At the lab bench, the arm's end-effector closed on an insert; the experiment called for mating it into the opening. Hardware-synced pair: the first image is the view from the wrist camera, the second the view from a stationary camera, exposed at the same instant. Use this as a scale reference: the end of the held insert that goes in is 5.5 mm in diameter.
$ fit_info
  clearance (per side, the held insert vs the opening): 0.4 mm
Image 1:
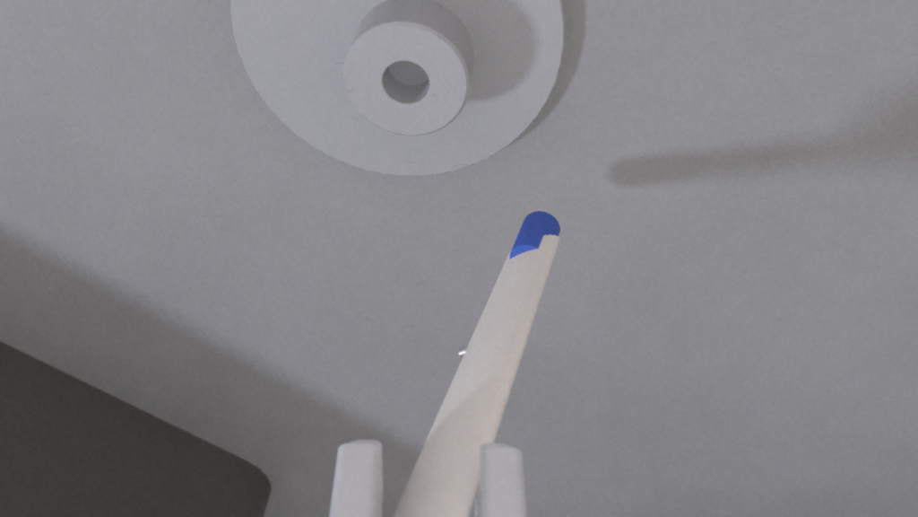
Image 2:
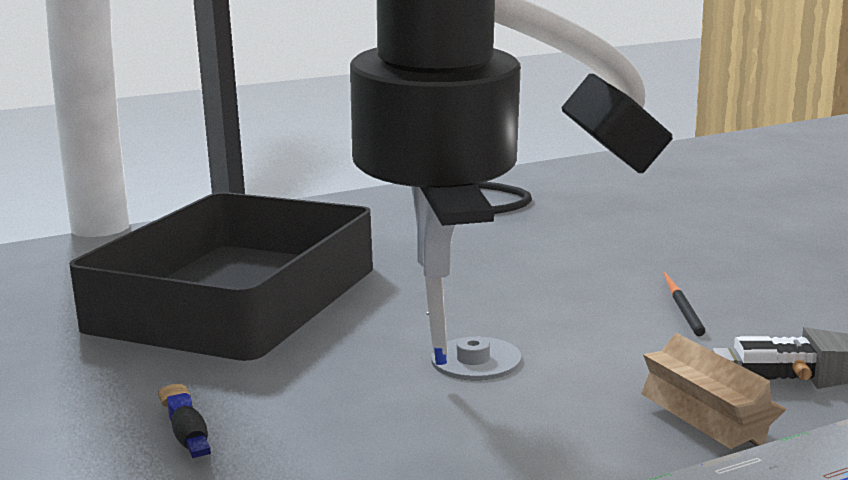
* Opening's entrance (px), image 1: (405, 82)
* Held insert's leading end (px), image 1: (542, 225)
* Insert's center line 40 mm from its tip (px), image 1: (459, 440)
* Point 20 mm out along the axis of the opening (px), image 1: (381, 169)
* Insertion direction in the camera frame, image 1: [0.09, -0.64, 0.76]
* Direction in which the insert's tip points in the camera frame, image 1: [0.30, -0.63, 0.72]
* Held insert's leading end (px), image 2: (441, 363)
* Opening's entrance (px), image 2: (473, 343)
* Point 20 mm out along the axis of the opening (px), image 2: (472, 306)
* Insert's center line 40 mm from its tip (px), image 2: (433, 281)
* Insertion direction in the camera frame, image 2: [0.02, 0.95, 0.32]
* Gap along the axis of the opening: 1 mm
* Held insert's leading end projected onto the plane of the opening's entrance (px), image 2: (441, 364)
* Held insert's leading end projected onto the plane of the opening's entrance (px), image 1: (542, 222)

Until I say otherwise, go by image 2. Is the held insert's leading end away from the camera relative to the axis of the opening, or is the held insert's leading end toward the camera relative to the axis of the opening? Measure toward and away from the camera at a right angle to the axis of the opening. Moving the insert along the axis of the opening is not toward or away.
Toward

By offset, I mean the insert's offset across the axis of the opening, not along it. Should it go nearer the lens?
No

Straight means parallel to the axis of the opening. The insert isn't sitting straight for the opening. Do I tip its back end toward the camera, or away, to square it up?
Toward

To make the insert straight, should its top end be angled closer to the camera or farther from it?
It should be angled closer to the camera.
